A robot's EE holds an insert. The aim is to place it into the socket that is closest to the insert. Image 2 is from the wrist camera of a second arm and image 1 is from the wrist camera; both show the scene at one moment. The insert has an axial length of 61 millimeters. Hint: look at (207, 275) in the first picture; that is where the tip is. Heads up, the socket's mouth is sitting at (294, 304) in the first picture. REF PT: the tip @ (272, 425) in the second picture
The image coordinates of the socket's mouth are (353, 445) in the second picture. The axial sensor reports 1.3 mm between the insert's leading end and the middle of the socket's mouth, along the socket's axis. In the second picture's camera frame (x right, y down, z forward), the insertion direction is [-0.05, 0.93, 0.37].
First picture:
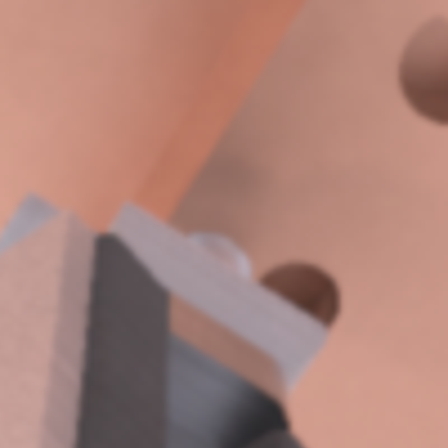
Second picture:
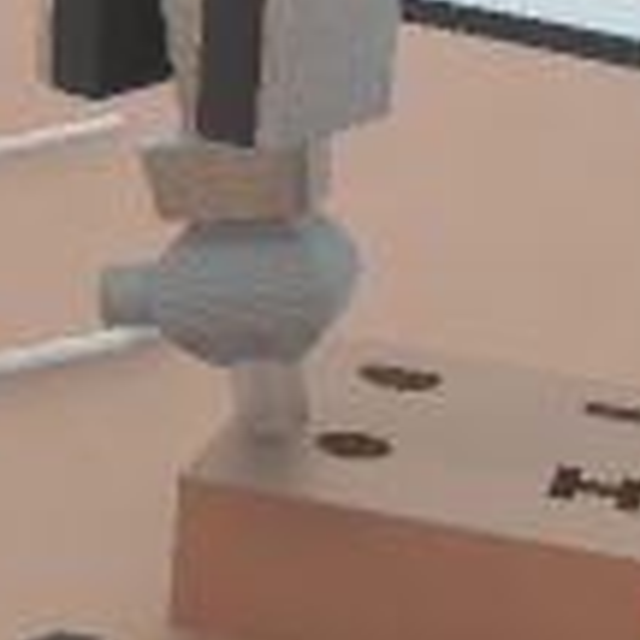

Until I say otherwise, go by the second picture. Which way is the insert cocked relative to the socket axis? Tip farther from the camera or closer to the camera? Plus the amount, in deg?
Closer, 3°

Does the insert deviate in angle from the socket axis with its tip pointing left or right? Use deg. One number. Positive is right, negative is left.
+12

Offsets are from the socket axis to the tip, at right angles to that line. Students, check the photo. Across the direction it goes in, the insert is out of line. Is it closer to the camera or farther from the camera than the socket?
Farther

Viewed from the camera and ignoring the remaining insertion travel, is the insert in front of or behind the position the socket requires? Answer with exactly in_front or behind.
behind

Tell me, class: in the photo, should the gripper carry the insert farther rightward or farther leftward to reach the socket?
It should carry it farther rightward.

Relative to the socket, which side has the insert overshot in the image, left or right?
Left
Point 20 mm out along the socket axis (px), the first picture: (311, 400)
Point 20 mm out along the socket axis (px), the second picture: (369, 291)
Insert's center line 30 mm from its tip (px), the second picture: (243, 189)
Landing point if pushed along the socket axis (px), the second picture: (272, 434)
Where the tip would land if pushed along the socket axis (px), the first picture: (206, 269)
